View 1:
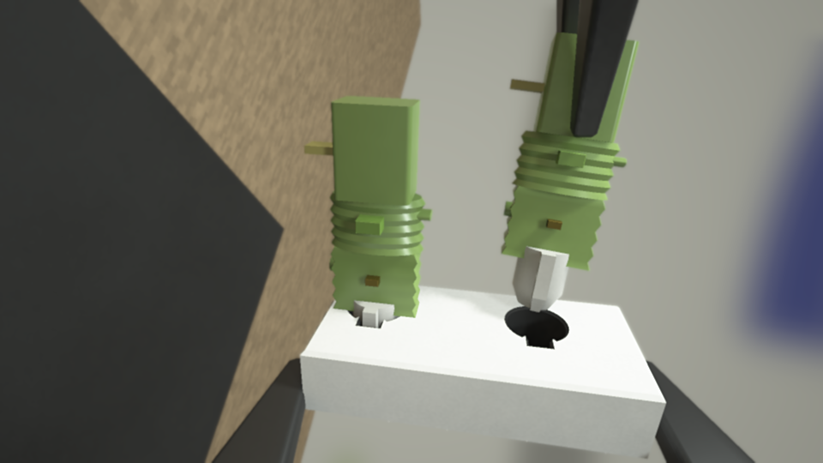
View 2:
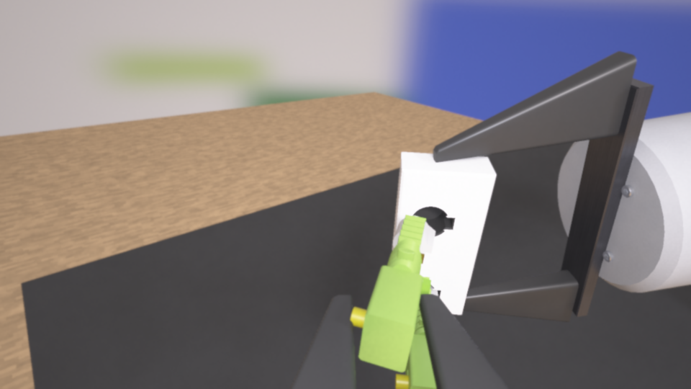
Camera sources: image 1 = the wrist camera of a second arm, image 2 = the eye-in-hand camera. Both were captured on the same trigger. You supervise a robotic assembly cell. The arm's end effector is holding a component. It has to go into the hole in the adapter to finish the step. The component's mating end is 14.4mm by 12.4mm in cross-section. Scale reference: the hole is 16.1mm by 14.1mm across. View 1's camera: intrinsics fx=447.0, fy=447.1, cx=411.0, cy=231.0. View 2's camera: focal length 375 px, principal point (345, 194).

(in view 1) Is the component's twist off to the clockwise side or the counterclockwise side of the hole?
clockwise
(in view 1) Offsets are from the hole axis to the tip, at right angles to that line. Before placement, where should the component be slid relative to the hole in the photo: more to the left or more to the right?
It should be slid more to the right.
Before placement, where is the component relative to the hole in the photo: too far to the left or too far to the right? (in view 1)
It's too far to the left.
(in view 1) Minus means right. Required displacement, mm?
-1.5 mm
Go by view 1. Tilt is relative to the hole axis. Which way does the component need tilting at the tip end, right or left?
Right
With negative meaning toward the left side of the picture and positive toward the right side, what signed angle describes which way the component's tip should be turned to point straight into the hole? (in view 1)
+3°
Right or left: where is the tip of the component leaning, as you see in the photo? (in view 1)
left
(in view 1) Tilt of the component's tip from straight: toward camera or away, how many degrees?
Toward, 11°
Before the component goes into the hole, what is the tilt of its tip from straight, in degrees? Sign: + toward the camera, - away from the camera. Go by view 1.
+11°
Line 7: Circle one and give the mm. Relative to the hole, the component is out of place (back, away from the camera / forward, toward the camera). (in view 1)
Back, away from the camera, 5.9 mm
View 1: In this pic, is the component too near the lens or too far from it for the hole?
Too far
